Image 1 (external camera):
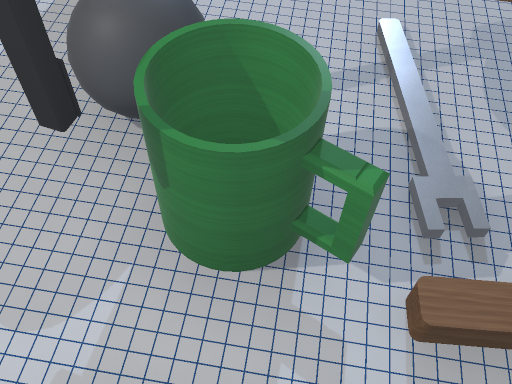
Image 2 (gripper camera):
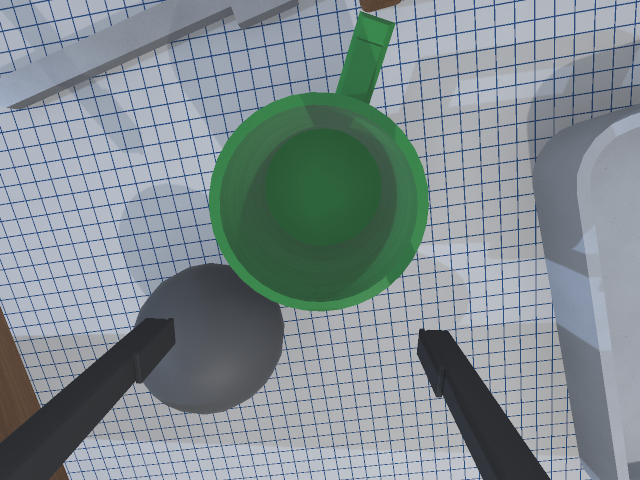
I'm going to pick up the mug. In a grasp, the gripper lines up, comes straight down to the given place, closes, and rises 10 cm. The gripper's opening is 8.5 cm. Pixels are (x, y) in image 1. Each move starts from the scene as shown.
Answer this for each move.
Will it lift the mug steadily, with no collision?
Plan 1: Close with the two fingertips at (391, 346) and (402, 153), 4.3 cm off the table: No
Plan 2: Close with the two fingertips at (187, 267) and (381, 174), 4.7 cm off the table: Yes
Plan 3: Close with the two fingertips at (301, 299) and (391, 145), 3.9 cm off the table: Yes
